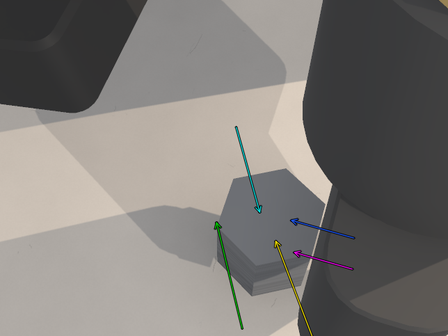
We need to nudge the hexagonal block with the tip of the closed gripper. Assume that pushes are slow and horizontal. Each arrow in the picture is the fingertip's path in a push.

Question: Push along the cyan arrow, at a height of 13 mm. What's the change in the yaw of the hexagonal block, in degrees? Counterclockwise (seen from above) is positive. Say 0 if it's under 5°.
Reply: 0
